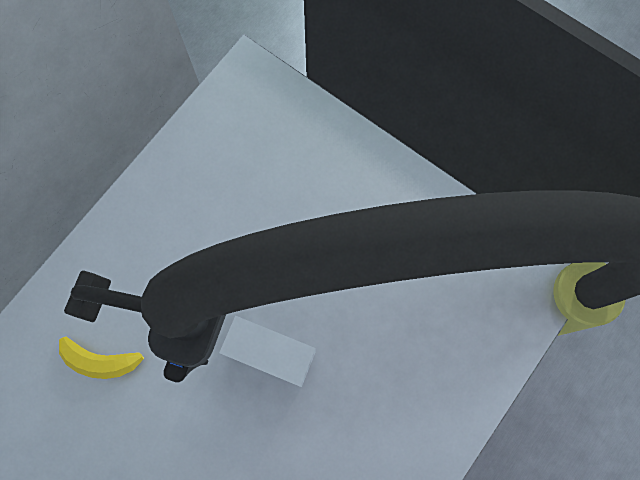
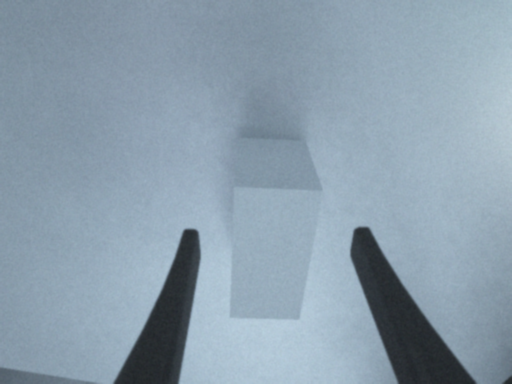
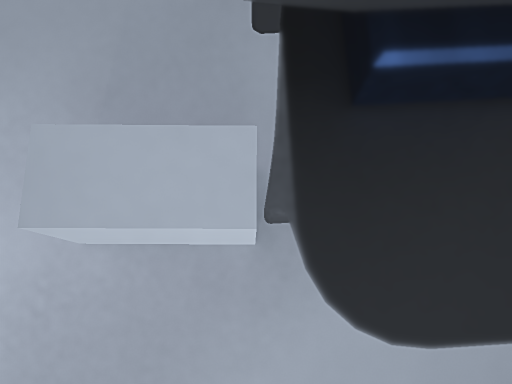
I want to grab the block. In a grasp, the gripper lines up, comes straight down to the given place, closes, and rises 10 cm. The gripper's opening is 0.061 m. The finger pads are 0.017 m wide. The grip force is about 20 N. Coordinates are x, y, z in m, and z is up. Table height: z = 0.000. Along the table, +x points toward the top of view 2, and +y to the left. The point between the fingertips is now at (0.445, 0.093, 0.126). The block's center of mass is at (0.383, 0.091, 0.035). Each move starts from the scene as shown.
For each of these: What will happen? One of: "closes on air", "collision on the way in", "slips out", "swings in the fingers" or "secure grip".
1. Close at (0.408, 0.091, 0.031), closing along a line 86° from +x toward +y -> secure grip
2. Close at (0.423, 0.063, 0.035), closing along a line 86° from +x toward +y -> collision on the way in
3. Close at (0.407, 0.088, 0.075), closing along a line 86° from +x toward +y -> closes on air
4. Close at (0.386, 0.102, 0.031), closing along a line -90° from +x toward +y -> collision on the way in
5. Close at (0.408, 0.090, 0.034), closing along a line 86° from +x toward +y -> secure grip
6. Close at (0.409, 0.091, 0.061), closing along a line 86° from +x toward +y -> secure grip
